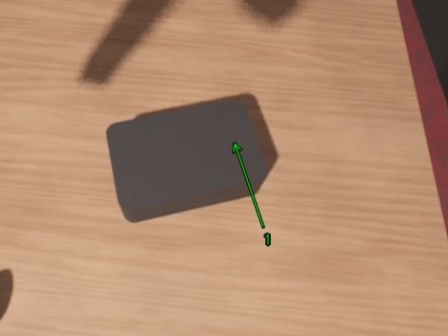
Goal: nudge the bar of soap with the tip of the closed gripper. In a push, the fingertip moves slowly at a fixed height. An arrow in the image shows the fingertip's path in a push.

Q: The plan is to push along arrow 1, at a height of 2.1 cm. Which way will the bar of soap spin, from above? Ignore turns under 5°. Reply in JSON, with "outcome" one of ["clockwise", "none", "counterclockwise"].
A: {"outcome": "counterclockwise"}
